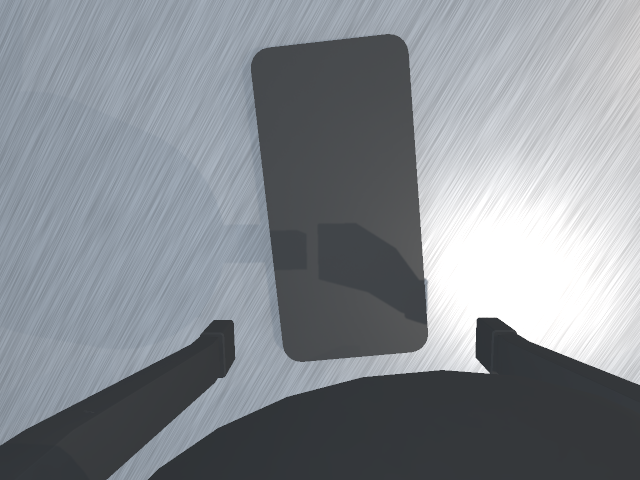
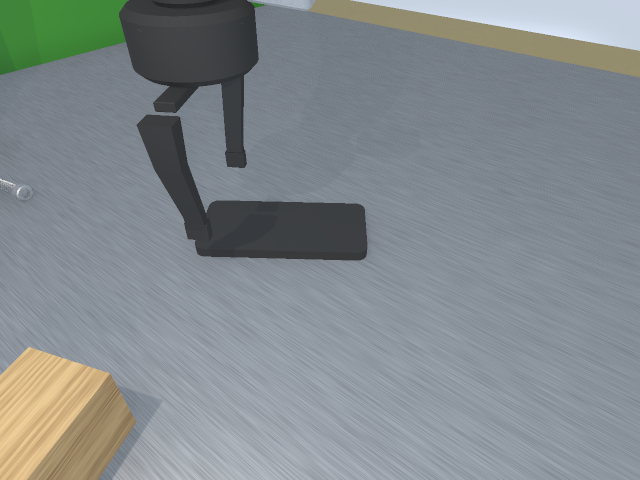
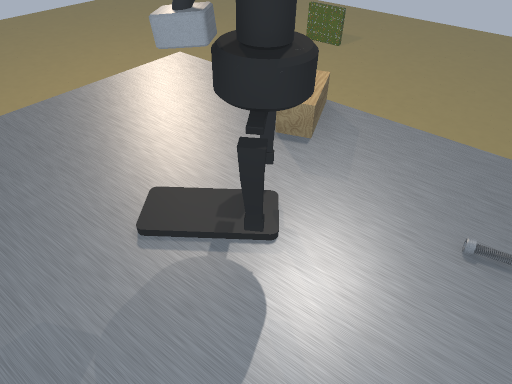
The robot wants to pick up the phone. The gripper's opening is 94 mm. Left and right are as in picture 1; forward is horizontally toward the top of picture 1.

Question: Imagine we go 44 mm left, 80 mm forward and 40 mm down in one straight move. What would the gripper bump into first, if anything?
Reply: The phone
